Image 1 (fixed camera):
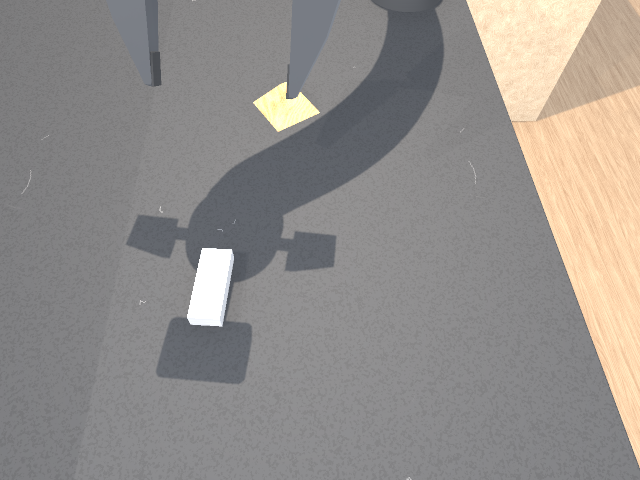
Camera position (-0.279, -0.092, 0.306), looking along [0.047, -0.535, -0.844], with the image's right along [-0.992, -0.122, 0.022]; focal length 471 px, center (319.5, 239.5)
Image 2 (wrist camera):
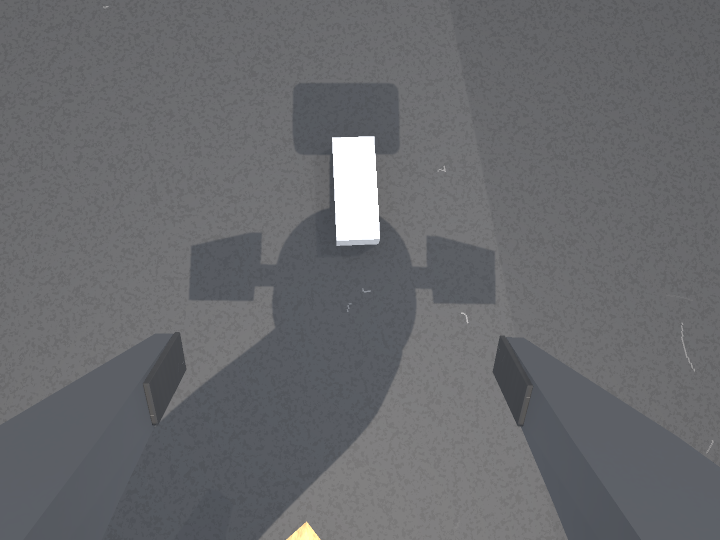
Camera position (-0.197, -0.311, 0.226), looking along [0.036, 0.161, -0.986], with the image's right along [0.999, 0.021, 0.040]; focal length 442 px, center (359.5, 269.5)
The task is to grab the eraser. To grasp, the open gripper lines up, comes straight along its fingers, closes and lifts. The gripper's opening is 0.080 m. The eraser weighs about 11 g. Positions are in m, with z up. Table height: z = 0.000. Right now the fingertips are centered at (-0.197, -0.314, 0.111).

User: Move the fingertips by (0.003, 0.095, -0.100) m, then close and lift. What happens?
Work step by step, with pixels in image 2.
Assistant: Open fingertips: (274, 158) and (429, 162)
Their height above the table: 0.011 m
Way in: clear.
The fingers overlap it by 0.005 m from their tips.
Width at the pads: 0.021 m
Once gripped, the pads press on it about 5° from head-on.
Weight: about 11 g
Center of mass: (355, 191)
The pads can hold that.
Answer: It's held firmly, and lifts cleanly.

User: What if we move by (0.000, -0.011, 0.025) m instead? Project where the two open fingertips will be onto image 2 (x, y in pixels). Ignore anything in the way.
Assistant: (134, 412) and (539, 413)
